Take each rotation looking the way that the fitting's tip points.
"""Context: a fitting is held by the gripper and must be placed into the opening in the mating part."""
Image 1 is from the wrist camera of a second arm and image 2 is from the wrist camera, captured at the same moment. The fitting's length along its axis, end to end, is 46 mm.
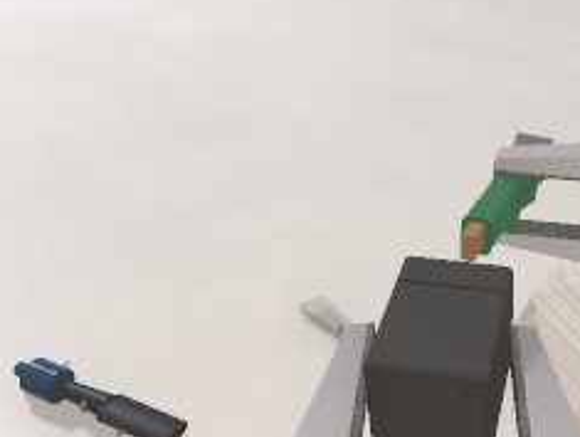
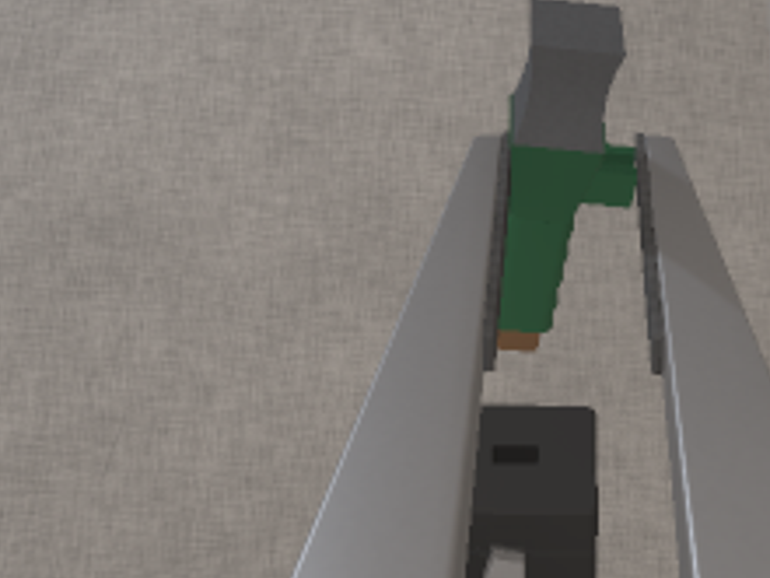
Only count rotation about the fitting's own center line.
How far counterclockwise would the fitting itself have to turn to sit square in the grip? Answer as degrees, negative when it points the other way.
-3
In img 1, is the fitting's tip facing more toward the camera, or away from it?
toward
